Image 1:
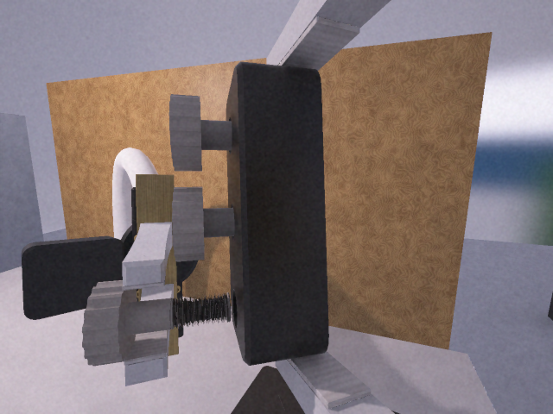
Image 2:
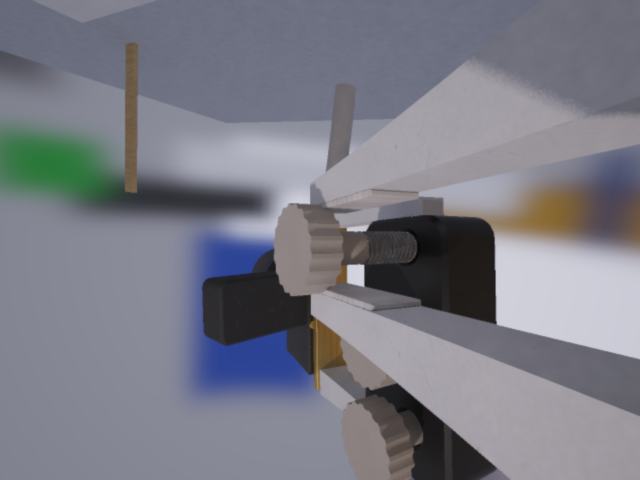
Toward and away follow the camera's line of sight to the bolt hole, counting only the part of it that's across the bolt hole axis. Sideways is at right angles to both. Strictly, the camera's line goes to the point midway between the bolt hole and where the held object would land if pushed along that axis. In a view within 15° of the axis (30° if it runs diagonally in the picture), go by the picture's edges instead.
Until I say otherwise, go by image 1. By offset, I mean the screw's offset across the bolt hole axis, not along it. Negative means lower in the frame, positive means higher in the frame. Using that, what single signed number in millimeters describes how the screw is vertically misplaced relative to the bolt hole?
+0.6 mm

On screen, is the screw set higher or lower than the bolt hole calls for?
higher

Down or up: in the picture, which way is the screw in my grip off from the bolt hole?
up

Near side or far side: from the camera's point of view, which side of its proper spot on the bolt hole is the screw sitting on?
Far side
